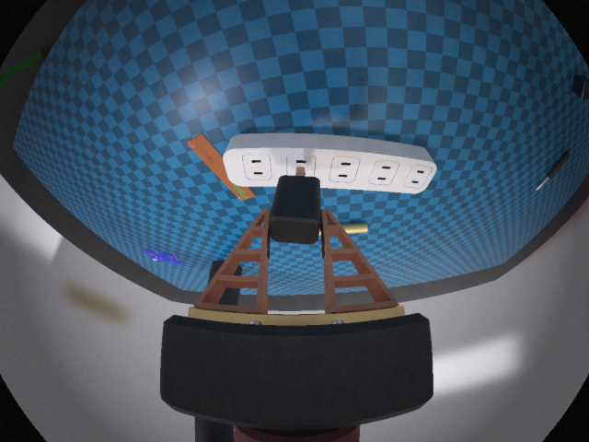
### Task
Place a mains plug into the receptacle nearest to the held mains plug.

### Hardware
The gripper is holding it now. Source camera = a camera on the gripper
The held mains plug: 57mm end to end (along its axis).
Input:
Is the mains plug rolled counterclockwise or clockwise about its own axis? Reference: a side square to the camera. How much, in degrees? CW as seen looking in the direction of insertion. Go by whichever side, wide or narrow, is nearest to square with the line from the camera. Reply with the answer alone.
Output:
4° counterclockwise

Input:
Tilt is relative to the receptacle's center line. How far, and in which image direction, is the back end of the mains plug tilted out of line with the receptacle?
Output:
4° to the left

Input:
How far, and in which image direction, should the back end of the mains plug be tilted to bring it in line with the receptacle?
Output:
4° to the right

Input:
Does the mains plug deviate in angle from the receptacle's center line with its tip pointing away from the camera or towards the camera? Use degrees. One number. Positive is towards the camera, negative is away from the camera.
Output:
-7

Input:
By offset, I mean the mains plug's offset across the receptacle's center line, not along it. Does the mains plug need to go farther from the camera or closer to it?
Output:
Farther from the camera, by 2 mm.

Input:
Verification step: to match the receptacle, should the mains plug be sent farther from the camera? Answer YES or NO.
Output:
YES

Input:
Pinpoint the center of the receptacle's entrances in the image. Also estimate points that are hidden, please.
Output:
[300, 168]

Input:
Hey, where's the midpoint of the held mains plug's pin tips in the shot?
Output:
[300, 174]

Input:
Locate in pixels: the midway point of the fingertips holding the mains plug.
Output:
[295, 211]

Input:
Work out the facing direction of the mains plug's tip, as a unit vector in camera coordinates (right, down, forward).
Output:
[0.09, -0.74, 0.67]

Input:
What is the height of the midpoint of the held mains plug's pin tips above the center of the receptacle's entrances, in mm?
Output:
9

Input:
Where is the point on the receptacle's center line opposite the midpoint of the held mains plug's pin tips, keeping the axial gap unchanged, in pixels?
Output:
[300, 175]

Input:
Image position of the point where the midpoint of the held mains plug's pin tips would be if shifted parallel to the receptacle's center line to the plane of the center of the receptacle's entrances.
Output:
[300, 166]

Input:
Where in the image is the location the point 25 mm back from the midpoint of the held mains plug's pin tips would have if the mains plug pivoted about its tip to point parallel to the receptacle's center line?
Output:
[300, 199]
